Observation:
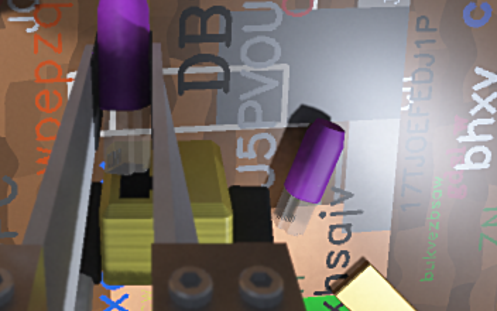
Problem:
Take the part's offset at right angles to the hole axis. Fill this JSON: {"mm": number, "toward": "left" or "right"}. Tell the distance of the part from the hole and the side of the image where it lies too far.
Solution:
{"mm": 1.9, "toward": "left"}
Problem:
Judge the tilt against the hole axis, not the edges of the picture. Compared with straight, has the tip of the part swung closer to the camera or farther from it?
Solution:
closer
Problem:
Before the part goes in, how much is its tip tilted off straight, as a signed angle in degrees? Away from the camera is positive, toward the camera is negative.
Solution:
-19.3°
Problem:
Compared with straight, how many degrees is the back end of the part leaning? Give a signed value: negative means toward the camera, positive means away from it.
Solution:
+19.3°
